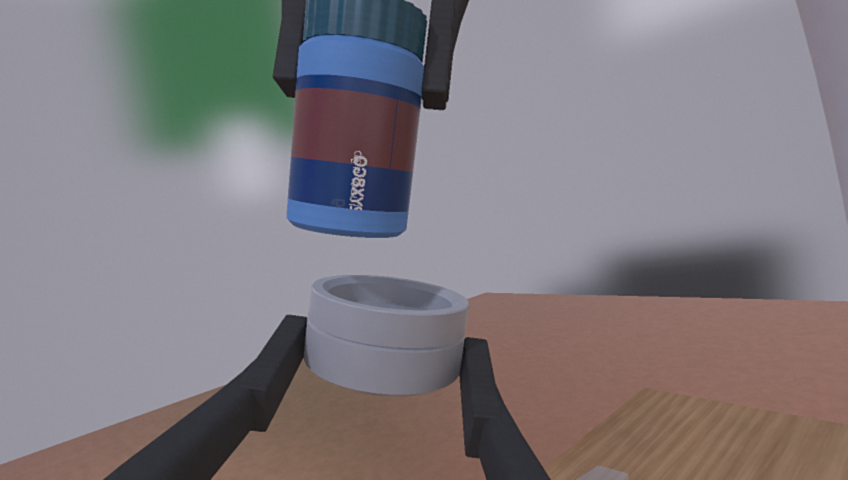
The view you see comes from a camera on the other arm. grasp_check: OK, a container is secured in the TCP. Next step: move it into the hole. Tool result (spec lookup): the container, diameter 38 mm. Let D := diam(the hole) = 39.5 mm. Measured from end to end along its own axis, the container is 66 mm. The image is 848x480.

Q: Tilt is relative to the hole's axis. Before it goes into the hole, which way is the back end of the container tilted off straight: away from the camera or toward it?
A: The back end is tilted 2° toward the camera.
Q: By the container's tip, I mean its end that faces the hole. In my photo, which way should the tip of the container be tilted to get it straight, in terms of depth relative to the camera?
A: Toward the camera
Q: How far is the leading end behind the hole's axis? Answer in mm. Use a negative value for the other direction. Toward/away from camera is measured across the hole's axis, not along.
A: 5.5
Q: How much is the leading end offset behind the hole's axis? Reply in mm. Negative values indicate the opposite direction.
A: 5.5
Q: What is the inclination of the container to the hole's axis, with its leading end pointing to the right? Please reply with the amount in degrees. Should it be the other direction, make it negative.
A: 1
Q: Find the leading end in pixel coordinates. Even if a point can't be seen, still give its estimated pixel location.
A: x=347, y=228
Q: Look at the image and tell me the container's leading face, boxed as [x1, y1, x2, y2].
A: [292, 220, 399, 238]
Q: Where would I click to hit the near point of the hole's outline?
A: x=393, y=307
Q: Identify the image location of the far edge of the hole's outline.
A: x=389, y=279
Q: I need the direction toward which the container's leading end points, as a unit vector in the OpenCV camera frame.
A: [-0.12, 0.98, 0.14]
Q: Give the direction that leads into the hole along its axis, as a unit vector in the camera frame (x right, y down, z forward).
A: [-0.13, 0.99, 0.11]
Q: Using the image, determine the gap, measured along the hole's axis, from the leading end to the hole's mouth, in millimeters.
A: 17.7 mm
